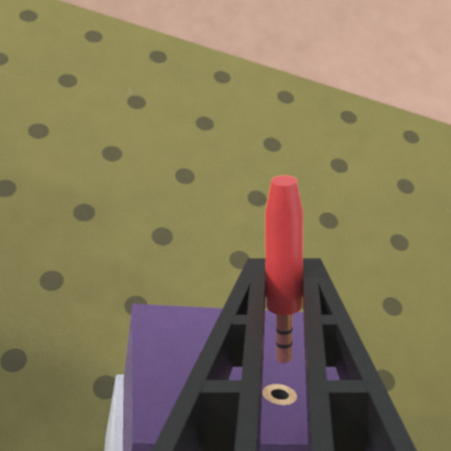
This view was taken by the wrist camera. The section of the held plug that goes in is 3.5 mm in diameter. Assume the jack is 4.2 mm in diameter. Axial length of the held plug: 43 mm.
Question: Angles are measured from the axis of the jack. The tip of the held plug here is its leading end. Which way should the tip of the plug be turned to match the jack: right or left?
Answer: Left

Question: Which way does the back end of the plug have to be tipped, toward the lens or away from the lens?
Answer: Away from the lens

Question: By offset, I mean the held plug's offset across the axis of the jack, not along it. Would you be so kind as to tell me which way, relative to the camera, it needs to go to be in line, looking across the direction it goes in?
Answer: Toward the camera

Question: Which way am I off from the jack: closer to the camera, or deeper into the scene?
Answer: Deeper into the scene.

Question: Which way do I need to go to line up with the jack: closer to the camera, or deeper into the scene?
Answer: Closer to the camera.
